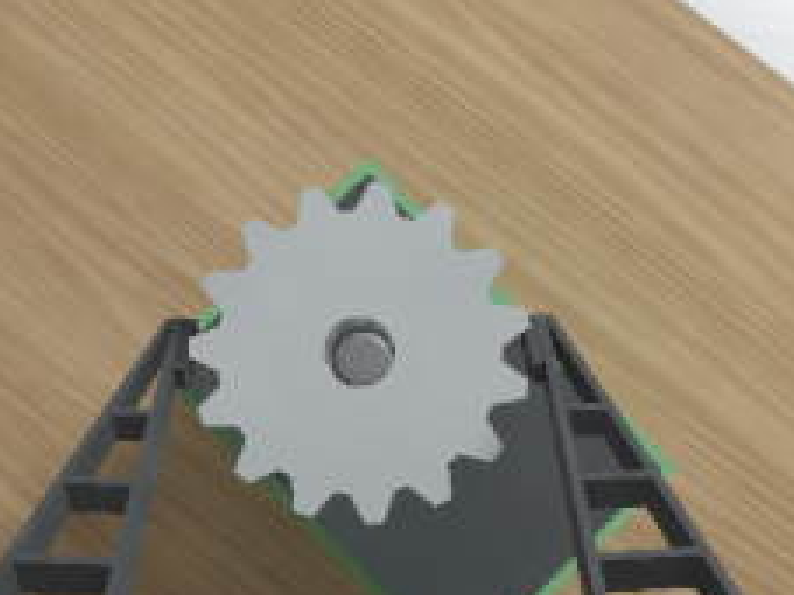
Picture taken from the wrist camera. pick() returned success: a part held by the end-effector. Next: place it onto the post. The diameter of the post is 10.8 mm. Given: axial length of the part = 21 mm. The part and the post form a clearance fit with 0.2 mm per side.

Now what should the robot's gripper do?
It's lined up and straight, so guide it straight on.
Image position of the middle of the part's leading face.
x=361, y=356
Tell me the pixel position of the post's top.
x=363, y=359
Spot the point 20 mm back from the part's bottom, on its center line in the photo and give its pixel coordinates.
x=359, y=351
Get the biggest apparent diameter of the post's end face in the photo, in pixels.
44 px
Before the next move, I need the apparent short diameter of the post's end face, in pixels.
44 px
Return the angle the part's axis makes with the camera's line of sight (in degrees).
2.3 deg
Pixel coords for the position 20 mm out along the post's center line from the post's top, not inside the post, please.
x=361, y=355
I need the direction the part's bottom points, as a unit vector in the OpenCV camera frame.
[-0.01, 0.19, 0.98]
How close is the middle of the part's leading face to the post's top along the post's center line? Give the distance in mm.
Unclear when looking along the axis: roughly 15 to 40 mm. A side view would help.
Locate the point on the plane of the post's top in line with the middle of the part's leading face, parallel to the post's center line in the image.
x=363, y=360
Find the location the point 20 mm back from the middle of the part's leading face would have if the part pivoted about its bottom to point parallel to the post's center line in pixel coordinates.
x=359, y=351
